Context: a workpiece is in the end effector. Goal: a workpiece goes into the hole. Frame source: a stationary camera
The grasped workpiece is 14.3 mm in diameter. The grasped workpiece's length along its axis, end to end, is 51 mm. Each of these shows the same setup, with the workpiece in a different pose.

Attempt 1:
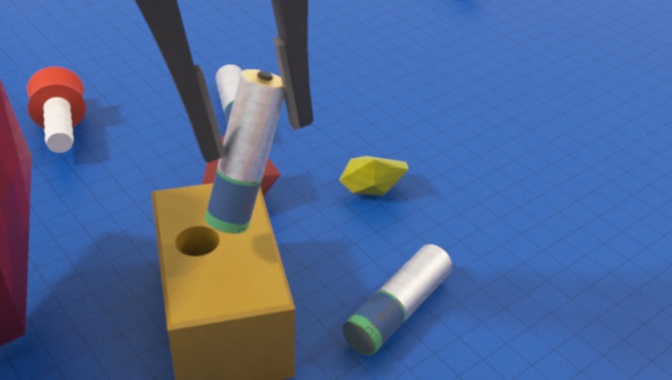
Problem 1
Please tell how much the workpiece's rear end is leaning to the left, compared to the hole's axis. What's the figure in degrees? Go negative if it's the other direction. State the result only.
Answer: -17
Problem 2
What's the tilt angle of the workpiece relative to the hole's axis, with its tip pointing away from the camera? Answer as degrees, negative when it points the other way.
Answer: -13
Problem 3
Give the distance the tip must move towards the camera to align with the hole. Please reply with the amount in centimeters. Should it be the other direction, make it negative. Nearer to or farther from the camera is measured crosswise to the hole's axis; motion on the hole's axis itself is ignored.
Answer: -0.6
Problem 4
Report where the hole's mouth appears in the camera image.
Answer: (197, 240)
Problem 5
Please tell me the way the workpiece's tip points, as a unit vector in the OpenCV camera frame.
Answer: [-0.28, 0.88, 0.39]

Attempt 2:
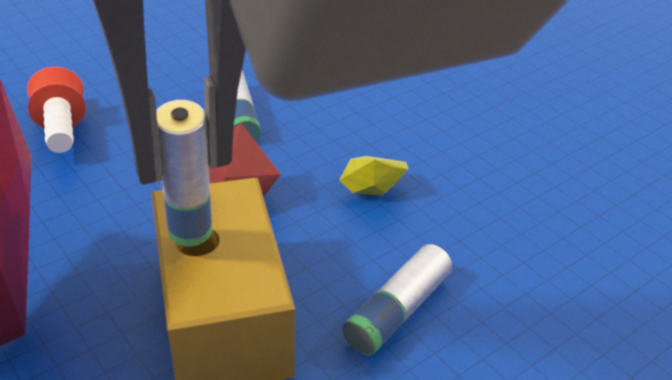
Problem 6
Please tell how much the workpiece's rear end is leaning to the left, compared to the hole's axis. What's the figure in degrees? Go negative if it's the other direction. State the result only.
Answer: -1
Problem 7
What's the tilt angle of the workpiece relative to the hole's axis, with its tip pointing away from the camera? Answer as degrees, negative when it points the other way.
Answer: 8
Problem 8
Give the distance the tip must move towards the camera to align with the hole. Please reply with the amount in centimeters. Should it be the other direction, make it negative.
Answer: -0.2
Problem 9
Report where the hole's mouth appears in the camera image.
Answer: (197, 240)
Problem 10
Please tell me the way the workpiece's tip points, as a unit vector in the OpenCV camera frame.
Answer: [-0.07, 0.68, 0.73]

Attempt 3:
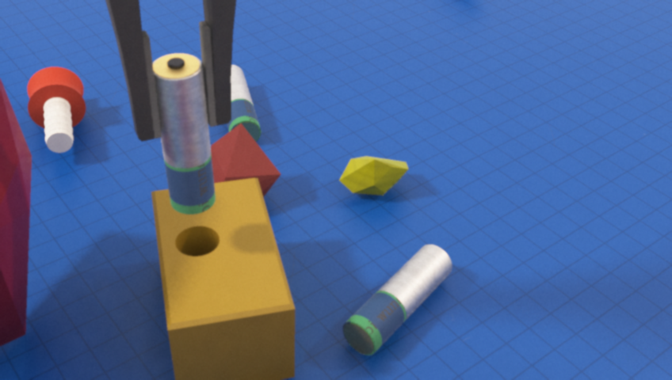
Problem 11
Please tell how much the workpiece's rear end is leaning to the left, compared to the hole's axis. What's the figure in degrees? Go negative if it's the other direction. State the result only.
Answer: 1
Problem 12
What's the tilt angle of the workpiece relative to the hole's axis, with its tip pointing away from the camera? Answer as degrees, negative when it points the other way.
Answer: 0
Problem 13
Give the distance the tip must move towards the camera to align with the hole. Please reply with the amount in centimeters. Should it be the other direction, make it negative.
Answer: 0.0
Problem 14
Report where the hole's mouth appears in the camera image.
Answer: (197, 240)
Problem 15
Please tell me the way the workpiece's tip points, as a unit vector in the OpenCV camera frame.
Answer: [-0.02, 0.77, 0.64]
